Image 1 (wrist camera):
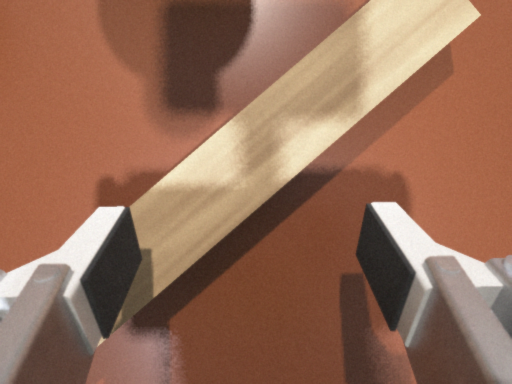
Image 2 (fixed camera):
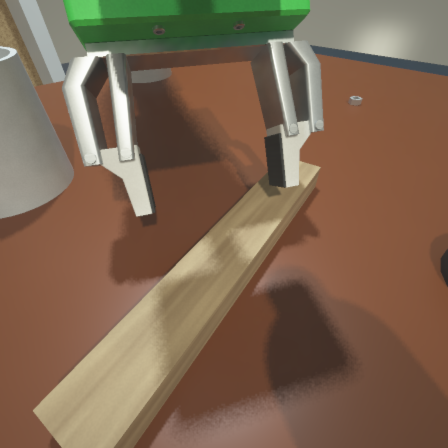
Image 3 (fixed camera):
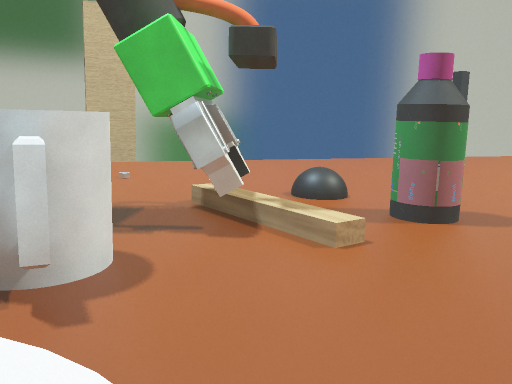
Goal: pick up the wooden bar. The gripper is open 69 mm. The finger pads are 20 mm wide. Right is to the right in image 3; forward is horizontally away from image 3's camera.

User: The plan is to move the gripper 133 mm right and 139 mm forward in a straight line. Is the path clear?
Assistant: No.
